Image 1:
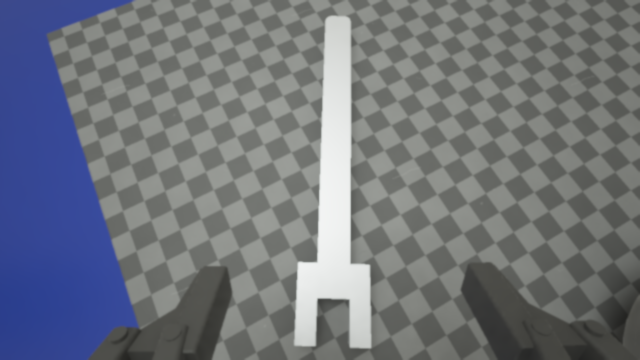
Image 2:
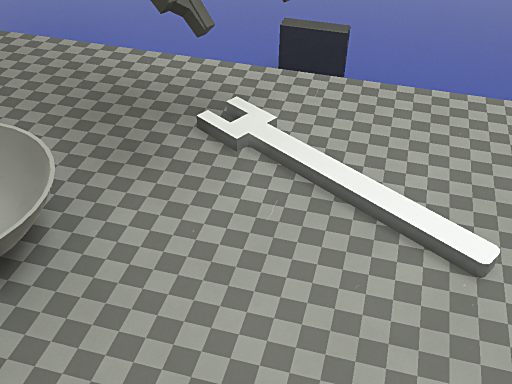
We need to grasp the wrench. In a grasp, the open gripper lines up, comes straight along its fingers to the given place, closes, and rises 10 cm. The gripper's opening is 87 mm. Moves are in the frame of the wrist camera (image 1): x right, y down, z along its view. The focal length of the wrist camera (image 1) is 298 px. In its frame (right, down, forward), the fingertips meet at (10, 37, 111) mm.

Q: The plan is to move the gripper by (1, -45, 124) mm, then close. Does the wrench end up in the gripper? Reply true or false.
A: true

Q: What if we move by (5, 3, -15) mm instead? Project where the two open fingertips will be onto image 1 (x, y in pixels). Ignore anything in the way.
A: (232, 304) and (501, 300)

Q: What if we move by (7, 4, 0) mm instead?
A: (248, 290) and (481, 287)

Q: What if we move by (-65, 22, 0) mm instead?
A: (56, 340) and (289, 336)
